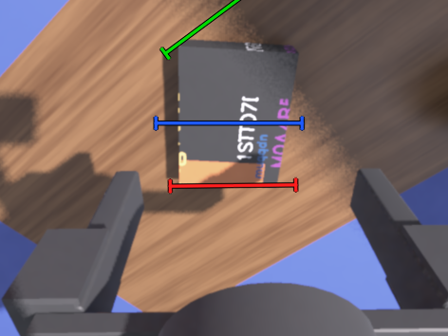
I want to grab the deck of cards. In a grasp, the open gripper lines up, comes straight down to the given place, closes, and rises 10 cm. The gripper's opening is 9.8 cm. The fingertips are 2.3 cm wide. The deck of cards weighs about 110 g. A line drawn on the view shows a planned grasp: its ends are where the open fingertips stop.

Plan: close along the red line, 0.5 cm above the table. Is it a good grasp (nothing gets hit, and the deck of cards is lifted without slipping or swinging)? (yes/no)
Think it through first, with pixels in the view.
Open fingertips: (170, 186) and (295, 184)
Way in: clear.
The fingers overlap it by 1.5 cm from their tips.
They meet a corner or a slope.
That's too steep for friction to hold.
Answer: no
